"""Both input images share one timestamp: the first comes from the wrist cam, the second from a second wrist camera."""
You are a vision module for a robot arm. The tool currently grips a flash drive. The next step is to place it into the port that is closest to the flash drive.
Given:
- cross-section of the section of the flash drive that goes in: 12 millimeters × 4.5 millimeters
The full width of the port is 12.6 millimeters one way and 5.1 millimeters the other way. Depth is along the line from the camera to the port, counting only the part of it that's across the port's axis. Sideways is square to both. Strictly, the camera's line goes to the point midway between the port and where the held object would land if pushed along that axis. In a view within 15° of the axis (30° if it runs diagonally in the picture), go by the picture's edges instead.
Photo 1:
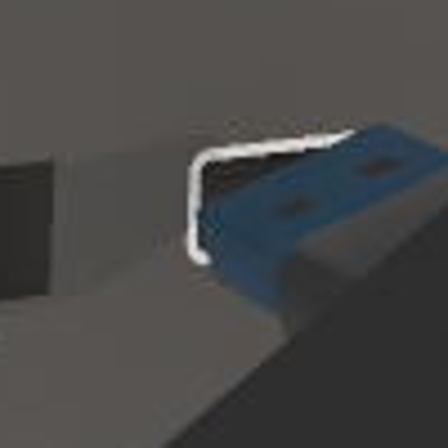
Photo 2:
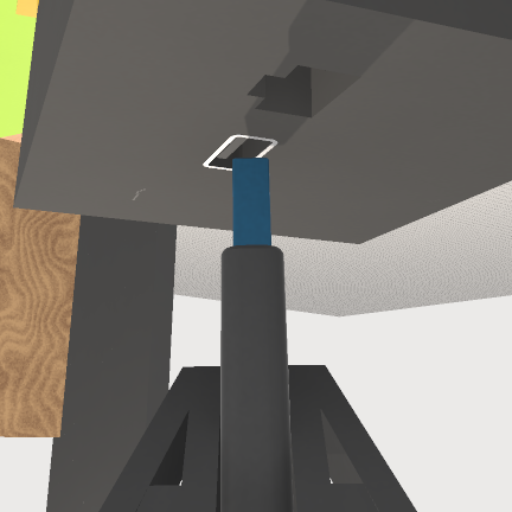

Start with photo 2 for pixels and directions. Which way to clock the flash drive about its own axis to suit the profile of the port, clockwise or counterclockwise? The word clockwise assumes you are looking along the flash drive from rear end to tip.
clockwise
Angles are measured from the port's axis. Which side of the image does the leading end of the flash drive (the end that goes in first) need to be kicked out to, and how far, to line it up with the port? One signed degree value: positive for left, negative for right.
-2°
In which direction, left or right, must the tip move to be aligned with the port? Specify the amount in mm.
2 mm left
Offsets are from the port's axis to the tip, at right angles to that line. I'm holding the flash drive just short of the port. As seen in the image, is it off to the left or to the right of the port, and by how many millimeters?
To the right, 2 mm
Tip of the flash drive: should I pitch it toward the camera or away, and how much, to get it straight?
Toward, 8°
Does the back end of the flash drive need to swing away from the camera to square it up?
Yes
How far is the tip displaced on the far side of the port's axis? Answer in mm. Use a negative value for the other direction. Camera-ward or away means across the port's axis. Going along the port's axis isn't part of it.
-2
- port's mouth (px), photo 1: (292, 194)
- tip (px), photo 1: (298, 199)
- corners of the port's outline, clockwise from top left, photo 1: (199, 161), (383, 139), (379, 226), (195, 253)
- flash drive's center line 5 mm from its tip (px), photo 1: (342, 222)
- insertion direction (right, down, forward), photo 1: [-0.66, -0.10, 0.75]
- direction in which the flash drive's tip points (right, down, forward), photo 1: [-0.54, -0.11, 0.83]
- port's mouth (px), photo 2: (238, 154)
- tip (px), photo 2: (250, 177)
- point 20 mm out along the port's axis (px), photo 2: (235, 304)
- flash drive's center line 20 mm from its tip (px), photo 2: (253, 330)
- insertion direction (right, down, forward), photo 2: [0.02, -0.94, 0.33]
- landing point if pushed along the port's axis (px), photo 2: (250, 149)
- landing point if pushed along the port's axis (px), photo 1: (256, 185)
